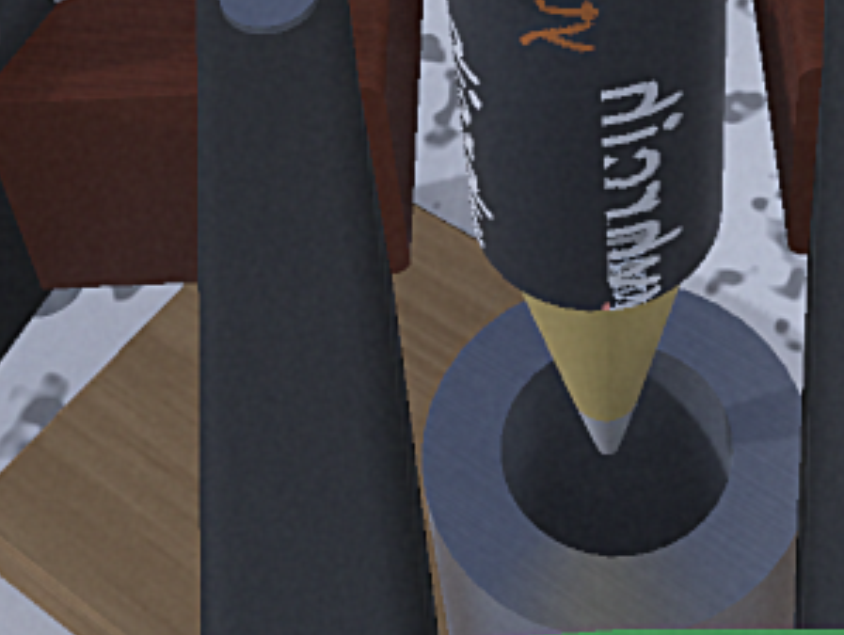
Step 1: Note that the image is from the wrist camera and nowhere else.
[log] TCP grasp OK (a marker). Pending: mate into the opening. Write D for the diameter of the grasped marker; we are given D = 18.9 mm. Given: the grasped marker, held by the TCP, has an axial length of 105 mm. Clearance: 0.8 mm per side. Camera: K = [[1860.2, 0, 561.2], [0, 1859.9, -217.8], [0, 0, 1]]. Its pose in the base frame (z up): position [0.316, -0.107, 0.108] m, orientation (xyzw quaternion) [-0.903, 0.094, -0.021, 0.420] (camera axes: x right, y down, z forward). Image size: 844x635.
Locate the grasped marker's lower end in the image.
(608, 444)
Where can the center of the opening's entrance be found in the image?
(616, 444)
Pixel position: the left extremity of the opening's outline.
(500, 449)
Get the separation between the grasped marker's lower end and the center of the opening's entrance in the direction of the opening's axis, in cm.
0.1
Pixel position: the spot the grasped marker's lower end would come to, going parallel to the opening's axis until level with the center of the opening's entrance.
(608, 451)
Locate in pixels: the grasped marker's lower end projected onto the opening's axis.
(616, 438)
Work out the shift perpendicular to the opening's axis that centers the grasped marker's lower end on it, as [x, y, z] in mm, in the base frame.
[0.8, 0.4, 0.0]
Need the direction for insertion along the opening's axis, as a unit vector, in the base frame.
[0.00, 0.00, -1.00]
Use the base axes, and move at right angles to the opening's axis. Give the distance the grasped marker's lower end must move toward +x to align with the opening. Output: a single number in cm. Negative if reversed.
0.1
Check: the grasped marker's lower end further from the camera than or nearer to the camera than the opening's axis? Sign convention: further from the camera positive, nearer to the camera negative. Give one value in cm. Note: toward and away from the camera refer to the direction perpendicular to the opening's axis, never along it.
-0.1
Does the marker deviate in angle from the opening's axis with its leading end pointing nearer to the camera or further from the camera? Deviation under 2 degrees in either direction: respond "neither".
neither
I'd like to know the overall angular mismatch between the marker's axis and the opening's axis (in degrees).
0
